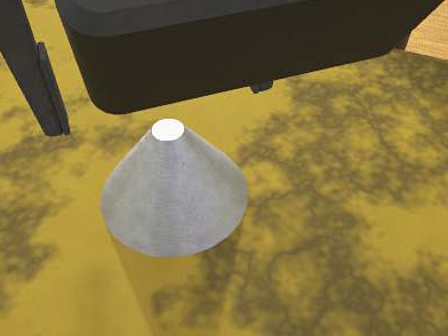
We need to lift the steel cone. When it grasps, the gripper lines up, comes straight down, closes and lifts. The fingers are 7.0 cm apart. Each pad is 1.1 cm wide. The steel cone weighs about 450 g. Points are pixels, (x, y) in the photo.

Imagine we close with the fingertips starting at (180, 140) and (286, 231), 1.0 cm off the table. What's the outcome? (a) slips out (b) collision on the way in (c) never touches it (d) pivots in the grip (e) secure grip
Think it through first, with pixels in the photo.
Way in: a finger hits the steel cone at (169, 132).
Answer: b
